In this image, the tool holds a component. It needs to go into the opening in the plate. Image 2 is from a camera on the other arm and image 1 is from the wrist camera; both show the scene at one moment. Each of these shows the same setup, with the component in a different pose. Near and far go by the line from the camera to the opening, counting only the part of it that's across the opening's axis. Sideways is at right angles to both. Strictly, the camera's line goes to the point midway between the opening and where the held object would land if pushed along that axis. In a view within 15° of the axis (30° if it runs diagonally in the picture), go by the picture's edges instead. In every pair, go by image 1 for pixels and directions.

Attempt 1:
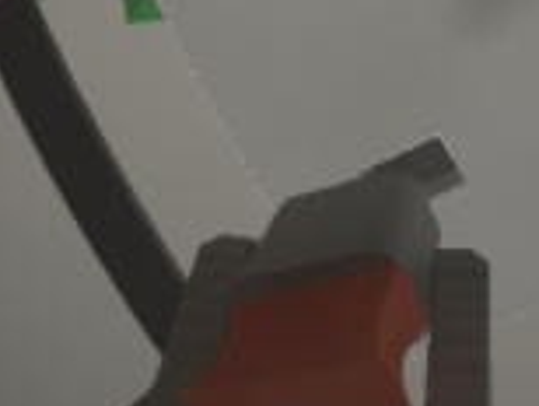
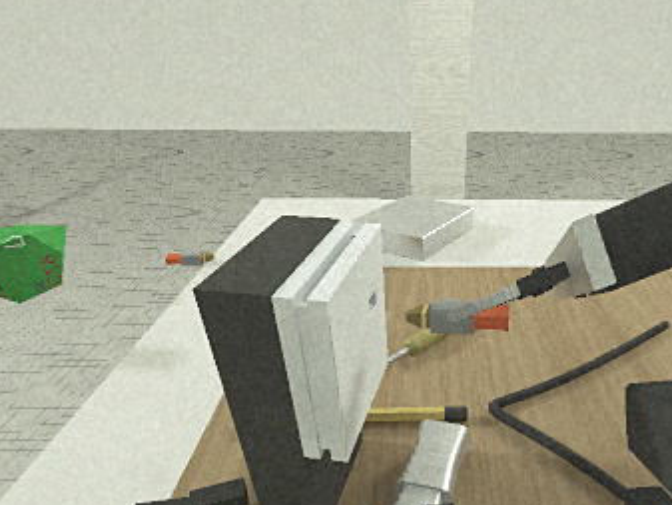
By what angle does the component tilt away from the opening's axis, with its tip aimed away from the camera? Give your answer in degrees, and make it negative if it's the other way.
-3
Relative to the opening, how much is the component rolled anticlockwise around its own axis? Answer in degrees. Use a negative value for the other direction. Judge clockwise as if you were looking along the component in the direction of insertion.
-8
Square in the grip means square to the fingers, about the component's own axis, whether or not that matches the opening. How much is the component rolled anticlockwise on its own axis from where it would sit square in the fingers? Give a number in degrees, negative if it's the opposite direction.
20
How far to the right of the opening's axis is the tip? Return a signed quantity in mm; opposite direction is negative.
-4.0

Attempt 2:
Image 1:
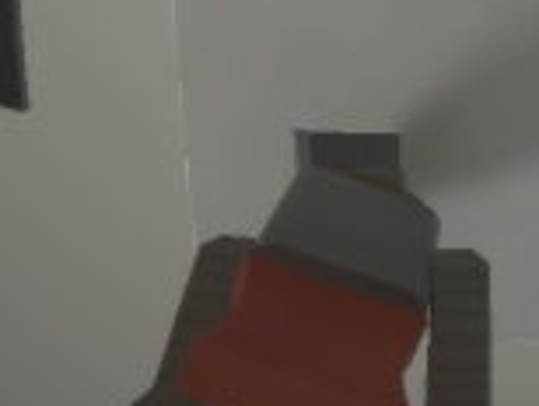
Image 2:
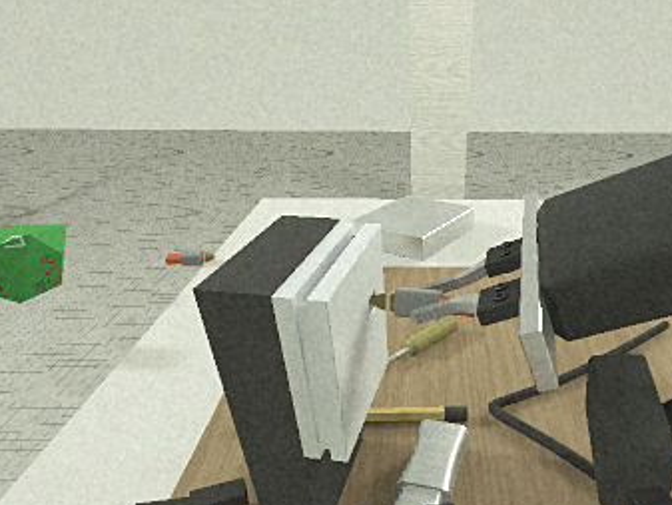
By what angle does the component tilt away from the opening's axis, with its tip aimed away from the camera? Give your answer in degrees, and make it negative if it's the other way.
0
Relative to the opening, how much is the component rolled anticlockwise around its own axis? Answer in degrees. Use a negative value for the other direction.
-20
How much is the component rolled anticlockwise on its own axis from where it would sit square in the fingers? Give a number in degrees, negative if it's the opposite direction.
-20
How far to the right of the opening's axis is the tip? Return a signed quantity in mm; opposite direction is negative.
3.6

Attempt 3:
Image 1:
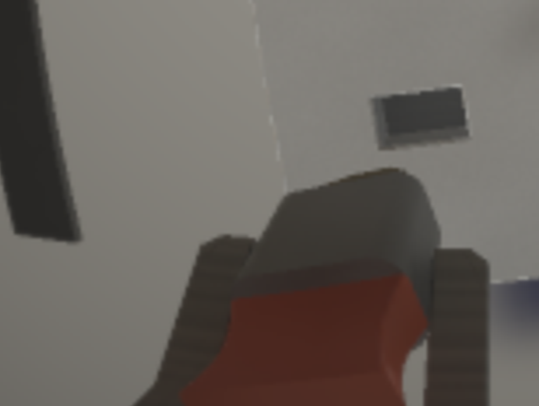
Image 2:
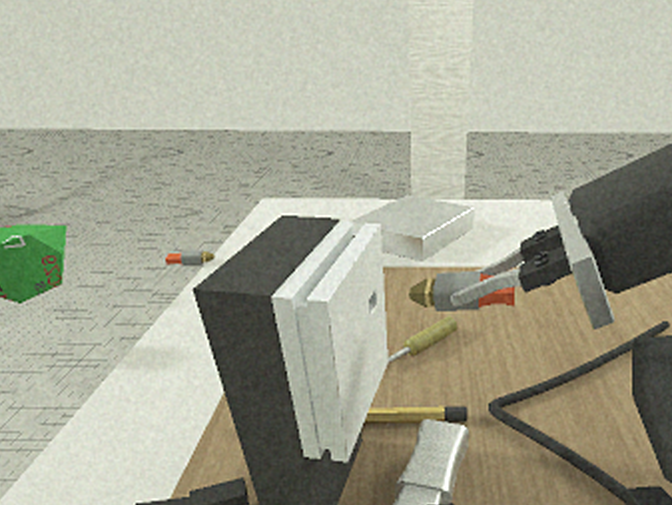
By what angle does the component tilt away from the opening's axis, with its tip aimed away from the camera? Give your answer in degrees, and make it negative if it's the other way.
-6
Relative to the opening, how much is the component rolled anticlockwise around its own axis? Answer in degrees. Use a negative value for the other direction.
7
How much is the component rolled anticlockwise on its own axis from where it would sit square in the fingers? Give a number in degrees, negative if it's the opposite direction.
16
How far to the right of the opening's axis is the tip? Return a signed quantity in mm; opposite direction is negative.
-1.8
